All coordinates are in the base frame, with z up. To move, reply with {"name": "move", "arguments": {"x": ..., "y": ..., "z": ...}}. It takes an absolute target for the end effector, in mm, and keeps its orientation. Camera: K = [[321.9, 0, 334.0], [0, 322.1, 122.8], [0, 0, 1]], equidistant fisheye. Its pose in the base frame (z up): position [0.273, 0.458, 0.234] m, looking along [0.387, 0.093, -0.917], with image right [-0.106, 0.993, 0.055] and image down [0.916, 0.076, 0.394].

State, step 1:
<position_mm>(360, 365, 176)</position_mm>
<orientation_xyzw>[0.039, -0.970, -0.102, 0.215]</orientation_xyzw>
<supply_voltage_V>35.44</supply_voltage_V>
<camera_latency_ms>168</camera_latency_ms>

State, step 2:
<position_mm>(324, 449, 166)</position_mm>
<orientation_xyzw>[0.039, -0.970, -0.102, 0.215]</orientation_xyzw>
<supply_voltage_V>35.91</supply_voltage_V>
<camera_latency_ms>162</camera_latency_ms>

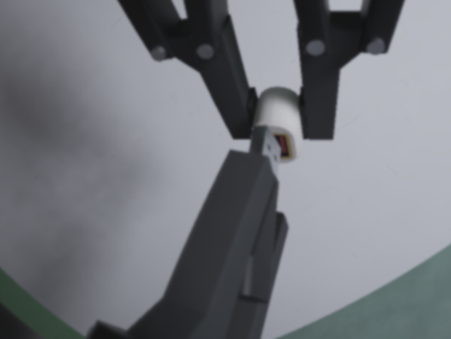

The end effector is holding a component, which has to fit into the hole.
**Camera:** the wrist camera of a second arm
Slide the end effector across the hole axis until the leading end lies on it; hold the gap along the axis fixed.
{"name": "move", "arguments": {"x": 336, "y": 452, "z": 160}}

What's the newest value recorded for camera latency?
162 ms

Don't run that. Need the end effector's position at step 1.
(360, 365, 176)
